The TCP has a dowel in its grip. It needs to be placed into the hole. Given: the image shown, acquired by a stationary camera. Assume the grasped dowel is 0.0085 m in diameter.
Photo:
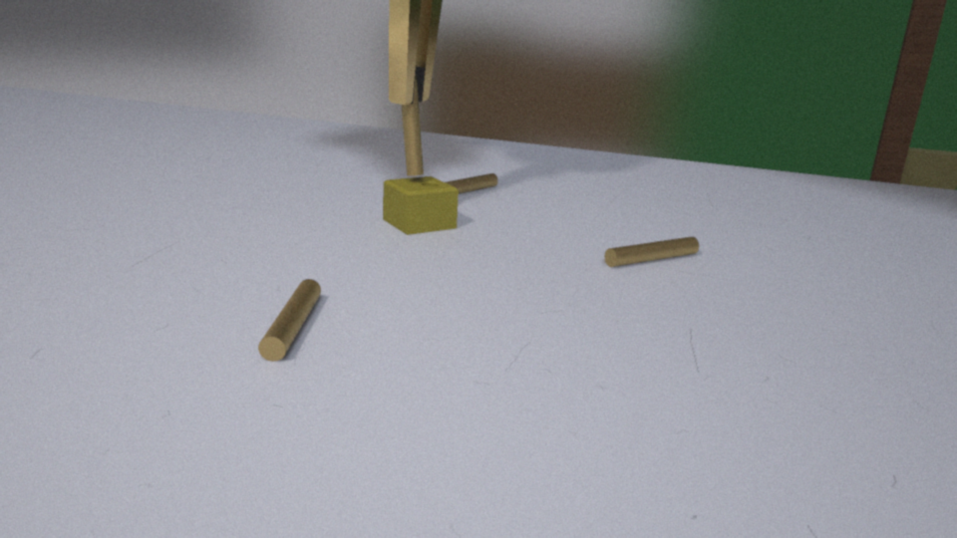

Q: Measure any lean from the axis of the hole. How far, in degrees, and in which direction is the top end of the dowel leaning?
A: 6° to the left

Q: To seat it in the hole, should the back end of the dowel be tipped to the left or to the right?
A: right
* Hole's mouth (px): (430, 184)
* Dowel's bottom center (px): (415, 174)
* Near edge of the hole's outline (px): (430, 186)
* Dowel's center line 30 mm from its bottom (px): (410, 113)
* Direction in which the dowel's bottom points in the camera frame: [0.06, 0.97, 0.24]
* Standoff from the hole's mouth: 4 mm
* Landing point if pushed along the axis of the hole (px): (415, 182)
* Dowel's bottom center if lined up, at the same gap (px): (430, 176)
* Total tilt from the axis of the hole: 9°
